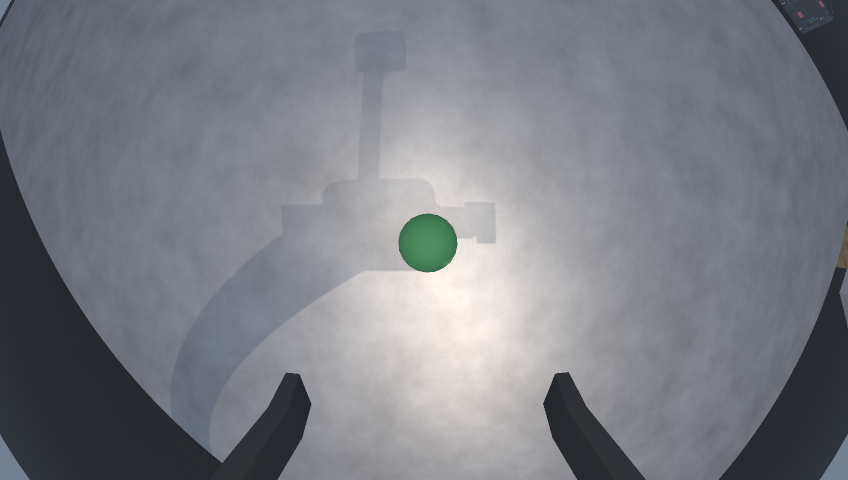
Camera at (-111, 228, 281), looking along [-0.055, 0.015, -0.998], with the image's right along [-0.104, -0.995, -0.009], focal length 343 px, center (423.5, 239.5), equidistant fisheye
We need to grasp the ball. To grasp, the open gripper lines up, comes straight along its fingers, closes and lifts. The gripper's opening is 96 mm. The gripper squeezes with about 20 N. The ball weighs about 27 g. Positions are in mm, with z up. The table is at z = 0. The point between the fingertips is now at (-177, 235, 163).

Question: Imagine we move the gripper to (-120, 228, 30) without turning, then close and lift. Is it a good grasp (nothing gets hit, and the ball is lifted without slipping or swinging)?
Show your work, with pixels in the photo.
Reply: Open fingertips: (363, 232) and (493, 231)
Their height above the table: 30 mm
Way in: clear.
The fingers overlap it by 19 mm from their tips.
Width at the pads: 42 mm
Once gripped, the pads press on it about 10° from head-on.
Weight: about 27 g
Center of mass: (427, 243)
The pads can hold that.
Answer: Yes.
